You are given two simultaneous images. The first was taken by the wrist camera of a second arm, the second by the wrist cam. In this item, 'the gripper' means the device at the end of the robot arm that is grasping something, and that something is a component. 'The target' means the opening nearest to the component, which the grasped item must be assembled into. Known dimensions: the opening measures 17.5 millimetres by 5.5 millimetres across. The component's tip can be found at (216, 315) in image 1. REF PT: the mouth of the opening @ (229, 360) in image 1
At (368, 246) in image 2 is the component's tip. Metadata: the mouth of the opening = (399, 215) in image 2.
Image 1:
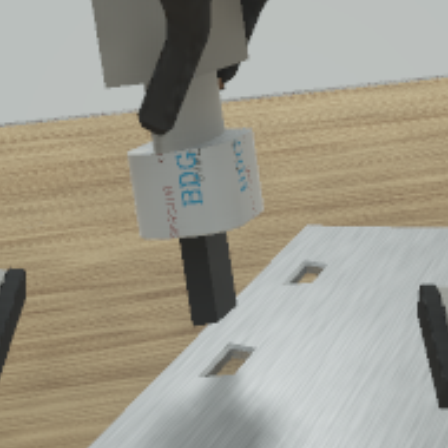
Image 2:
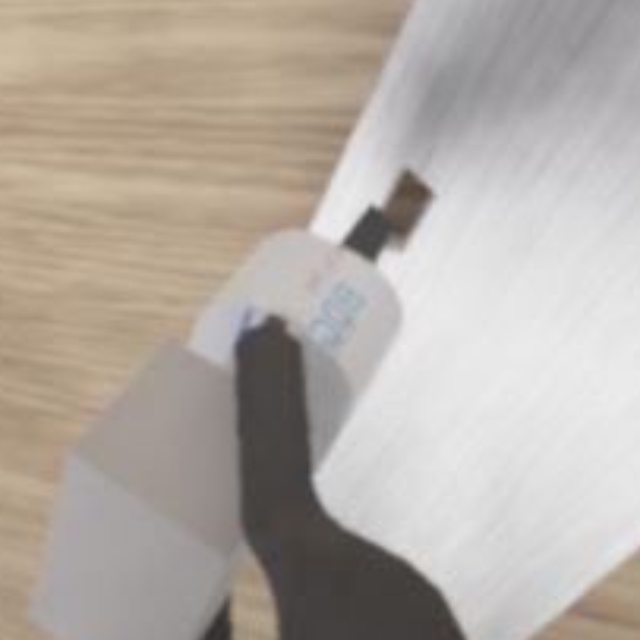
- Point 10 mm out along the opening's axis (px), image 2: (379, 254)
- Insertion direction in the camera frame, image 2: [0.45, -0.59, 0.68]
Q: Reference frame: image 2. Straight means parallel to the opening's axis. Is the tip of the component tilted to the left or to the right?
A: The tip is tilted to the right.
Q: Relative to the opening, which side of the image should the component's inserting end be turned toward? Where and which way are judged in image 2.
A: Left
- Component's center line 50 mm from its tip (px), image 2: (207, 465)
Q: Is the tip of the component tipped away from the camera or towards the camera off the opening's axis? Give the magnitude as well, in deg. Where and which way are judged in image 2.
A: Away, 4°
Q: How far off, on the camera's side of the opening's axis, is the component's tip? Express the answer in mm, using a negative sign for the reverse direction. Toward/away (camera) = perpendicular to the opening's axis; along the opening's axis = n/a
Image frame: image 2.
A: 0.2
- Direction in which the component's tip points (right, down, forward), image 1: [0.14, 0.98, 0.15]
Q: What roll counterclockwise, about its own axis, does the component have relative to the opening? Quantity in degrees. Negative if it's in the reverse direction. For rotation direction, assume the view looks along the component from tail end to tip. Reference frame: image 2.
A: 2
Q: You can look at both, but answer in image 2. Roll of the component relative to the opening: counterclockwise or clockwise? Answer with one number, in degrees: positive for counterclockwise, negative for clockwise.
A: 2
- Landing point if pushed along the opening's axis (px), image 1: (220, 359)
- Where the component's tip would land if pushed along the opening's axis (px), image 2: (388, 208)
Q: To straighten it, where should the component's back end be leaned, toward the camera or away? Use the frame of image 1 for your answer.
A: It should be leaned toward the camera.
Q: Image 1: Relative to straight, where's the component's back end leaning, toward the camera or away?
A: It's leaning away from the camera.
